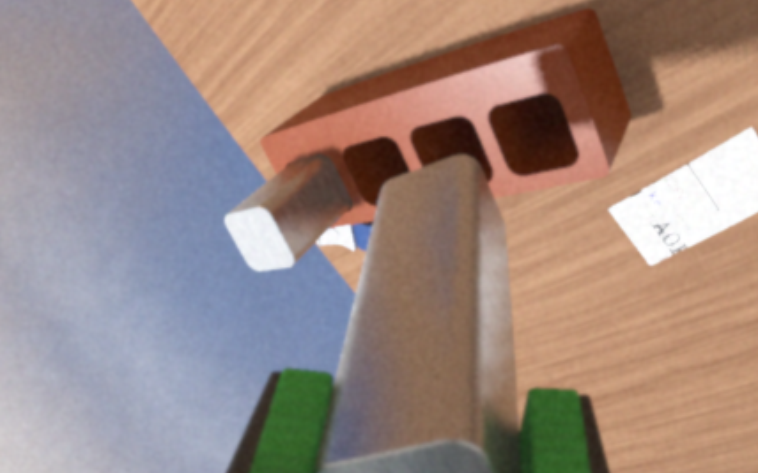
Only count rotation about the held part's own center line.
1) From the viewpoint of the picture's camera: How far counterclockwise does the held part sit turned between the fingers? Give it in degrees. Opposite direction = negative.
26

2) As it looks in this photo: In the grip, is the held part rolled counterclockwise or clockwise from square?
Counterclockwise
